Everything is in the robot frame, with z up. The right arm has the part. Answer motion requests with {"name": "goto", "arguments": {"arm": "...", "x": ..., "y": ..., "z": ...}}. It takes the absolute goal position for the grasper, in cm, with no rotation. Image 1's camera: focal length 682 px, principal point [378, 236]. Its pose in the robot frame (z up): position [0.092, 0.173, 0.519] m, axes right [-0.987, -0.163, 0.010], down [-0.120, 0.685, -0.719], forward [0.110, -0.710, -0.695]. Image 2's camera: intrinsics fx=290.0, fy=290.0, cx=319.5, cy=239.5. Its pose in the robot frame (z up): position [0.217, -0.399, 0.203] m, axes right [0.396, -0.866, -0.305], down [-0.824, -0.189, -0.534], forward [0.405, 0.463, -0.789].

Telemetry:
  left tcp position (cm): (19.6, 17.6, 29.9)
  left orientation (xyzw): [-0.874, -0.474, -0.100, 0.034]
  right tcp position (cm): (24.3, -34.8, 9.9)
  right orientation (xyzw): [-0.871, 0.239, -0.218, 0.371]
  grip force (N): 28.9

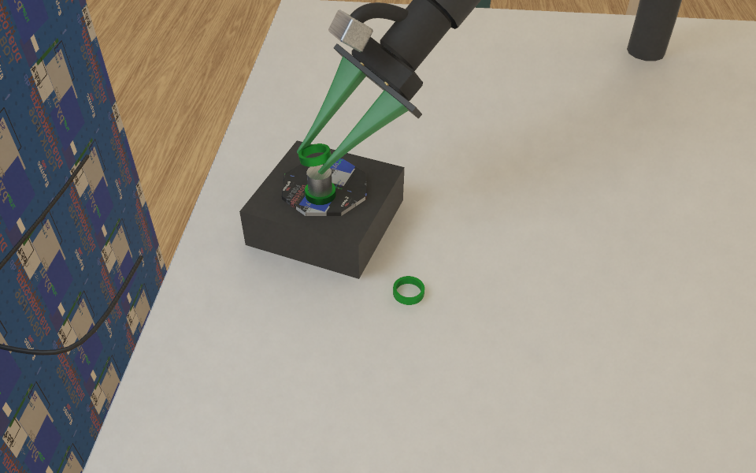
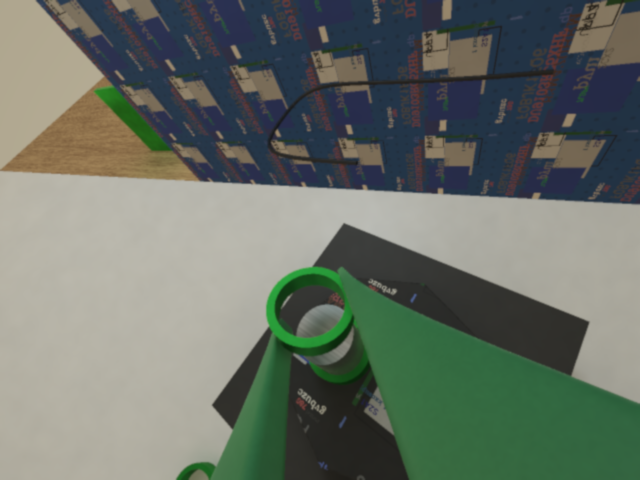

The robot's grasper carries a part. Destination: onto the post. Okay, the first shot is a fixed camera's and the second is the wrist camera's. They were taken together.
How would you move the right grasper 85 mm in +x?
{"name": "goto", "arguments": {"arm": "right", "x": 32.8, "y": -34.8, "z": 9.9}}

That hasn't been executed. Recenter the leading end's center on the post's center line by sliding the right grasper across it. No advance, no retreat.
{"name": "goto", "arguments": {"arm": "right", "x": 24.1, "y": -34.8, "z": 9.9}}
